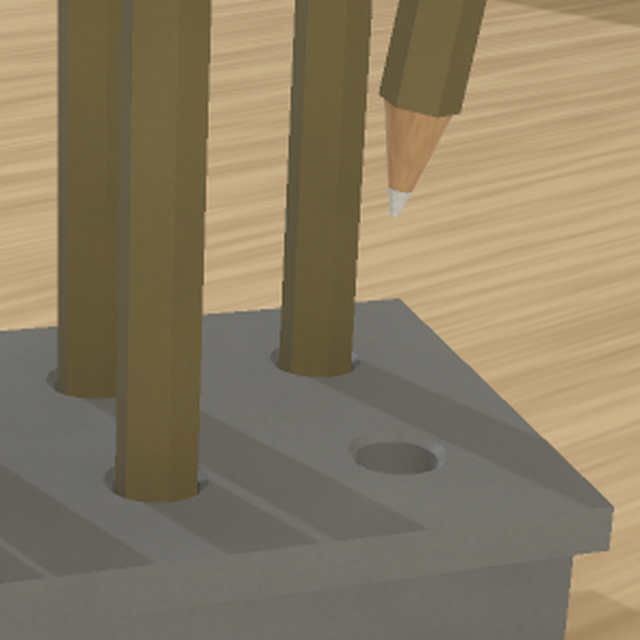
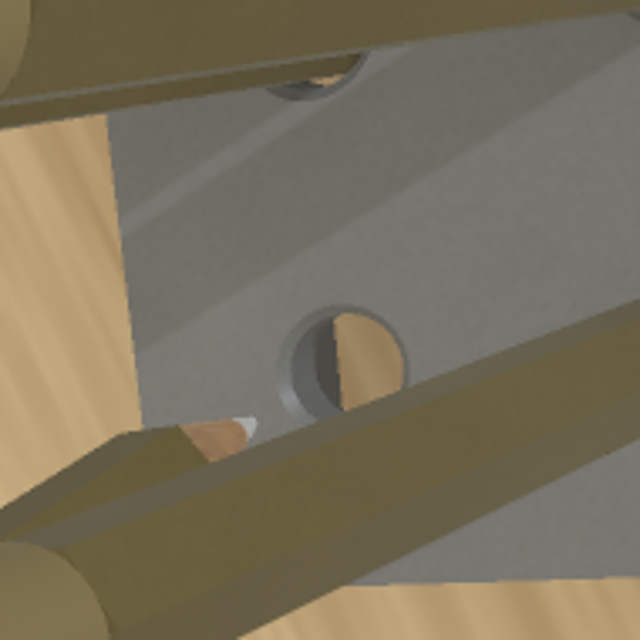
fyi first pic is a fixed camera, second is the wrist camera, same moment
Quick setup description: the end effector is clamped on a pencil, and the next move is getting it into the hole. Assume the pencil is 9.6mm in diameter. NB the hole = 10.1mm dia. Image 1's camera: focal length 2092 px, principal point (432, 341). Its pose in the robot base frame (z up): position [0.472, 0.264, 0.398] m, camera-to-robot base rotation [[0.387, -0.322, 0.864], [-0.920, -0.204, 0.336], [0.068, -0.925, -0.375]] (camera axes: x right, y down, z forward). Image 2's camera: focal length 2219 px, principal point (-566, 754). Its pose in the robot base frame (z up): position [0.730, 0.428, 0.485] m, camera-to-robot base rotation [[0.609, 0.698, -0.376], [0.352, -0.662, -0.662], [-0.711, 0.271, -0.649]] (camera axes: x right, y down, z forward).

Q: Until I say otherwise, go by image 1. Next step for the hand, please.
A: Swing the pencil's rear end 9° left, pivoting on its leading end. Shift the pencil 2.2 mm right and 5.1 mm towards the camera. Then push it straight in.
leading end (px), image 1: (393, 216)
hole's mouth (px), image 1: (396, 452)
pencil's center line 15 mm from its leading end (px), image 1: (421, 93)
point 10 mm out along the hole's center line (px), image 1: (402, 376)
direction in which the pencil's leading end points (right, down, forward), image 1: [-0.22, 0.91, 0.34]
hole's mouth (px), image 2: (341, 373)
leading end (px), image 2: (251, 422)
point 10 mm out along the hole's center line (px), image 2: (288, 391)
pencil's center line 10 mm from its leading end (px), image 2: (187, 465)
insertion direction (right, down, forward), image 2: [0.71, -0.27, 0.65]
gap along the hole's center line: 28.0 mm
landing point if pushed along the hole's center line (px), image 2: (404, 366)
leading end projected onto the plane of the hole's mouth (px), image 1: (379, 433)
